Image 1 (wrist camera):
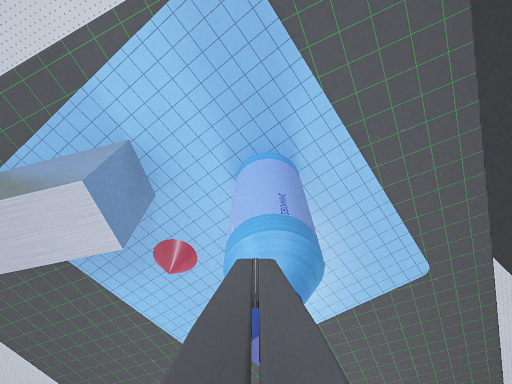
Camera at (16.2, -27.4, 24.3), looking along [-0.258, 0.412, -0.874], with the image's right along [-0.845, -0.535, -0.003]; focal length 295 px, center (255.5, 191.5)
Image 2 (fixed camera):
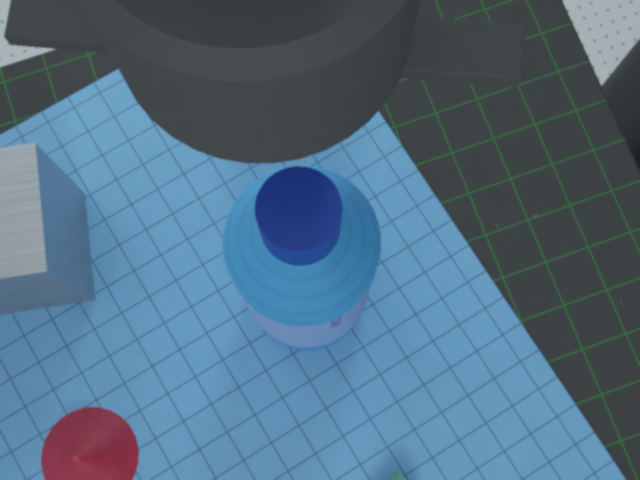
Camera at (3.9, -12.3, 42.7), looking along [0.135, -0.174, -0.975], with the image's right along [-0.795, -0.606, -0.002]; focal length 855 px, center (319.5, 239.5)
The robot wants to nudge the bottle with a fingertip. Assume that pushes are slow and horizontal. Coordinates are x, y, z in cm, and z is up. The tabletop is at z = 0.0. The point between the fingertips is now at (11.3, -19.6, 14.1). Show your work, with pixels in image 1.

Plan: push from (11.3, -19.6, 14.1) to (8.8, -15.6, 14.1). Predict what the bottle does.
Center of mass: (270, 225)
Path: (255, 261) to (255, 328)
The push is 14.1 cm up, and the edge of the base is 3.0 cm past the center of mass.
Tipping takes table friction over about 0.2, and most tables have more.
Answer: It starts to tip over.
